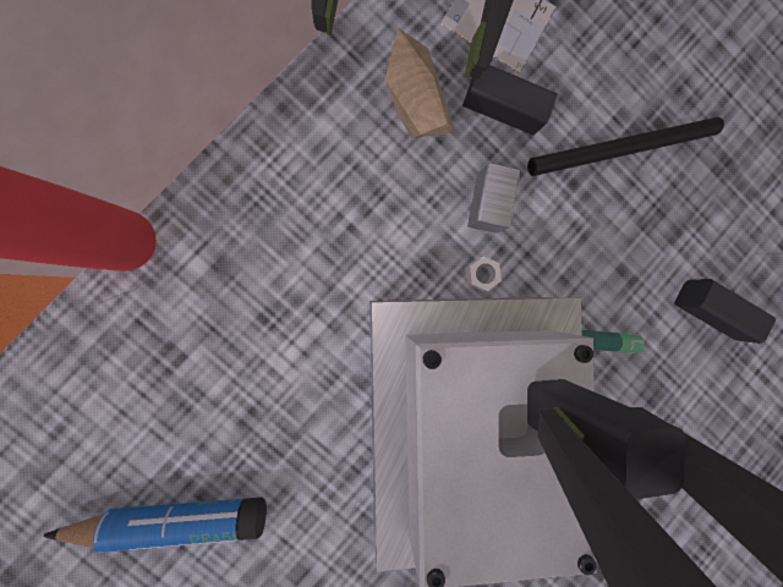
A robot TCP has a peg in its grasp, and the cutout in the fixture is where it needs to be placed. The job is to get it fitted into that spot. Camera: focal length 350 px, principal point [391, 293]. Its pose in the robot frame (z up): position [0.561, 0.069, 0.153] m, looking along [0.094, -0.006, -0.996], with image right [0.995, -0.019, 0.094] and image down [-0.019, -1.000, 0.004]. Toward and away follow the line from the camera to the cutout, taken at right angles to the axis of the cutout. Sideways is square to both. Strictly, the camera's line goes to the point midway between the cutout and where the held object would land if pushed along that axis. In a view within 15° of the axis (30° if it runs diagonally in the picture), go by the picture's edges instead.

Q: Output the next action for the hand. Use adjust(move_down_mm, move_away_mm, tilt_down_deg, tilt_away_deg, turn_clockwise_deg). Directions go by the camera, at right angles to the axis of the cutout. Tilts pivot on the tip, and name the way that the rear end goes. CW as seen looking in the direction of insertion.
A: adjust(13.5, -0.1, 1, -6, 0)
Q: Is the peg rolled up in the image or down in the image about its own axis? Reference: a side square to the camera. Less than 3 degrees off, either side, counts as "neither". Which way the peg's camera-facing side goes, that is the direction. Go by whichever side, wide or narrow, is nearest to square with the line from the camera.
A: down
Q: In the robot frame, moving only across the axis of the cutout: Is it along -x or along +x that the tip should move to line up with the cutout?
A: -x
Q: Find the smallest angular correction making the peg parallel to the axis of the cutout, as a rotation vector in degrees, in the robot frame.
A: [-2, -6, 0]
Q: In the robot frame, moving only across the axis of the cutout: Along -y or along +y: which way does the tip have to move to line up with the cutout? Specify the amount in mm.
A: 11 mm -y
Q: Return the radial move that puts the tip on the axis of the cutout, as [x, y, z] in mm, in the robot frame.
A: [-8.1, -10.8, 0.0]
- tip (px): [548, 403]
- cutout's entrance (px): [523, 430]
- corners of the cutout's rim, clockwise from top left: [498, 405], [548, 402], [549, 454], [498, 458]
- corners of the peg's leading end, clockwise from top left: [527, 381], [569, 378], [569, 424], [527, 428]
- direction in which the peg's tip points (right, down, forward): [-0.19, -0.04, 0.98]
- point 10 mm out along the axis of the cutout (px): [537, 441]
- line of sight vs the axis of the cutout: 32.7 degrees
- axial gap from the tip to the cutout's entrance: 3 mm
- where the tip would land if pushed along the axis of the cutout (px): [543, 400]
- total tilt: 6.1 degrees
